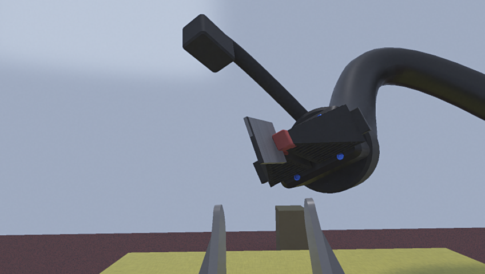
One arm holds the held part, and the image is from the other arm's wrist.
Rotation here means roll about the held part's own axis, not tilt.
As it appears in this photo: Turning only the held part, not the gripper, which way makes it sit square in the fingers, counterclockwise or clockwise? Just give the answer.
counterclockwise

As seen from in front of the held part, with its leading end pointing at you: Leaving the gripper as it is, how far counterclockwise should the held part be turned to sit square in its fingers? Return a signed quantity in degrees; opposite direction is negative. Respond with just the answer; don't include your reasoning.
+5

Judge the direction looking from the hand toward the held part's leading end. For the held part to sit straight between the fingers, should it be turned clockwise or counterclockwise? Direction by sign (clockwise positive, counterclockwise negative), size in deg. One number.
+5

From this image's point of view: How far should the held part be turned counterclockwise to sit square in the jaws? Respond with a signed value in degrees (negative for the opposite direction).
+5
